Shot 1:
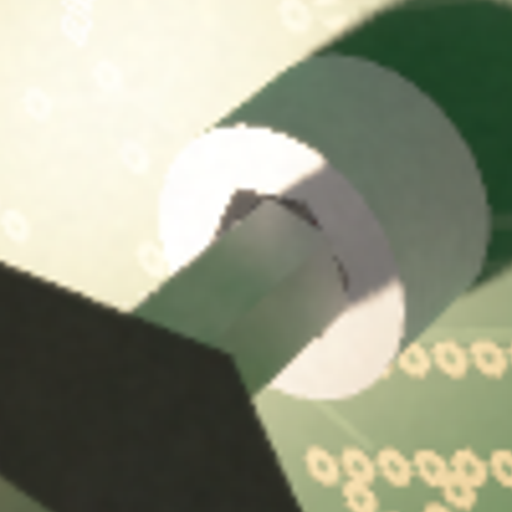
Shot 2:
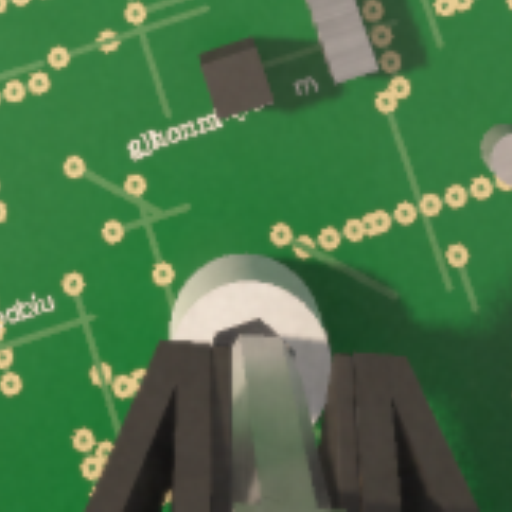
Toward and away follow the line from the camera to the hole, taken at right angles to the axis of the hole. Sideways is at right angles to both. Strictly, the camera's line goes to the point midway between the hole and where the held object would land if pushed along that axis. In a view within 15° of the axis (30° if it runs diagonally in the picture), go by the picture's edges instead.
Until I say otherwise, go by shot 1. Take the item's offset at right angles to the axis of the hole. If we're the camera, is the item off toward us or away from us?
toward us
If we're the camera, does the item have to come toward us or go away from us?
away from us
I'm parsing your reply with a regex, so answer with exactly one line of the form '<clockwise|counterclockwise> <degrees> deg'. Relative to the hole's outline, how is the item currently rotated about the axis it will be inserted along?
clockwise 21 deg
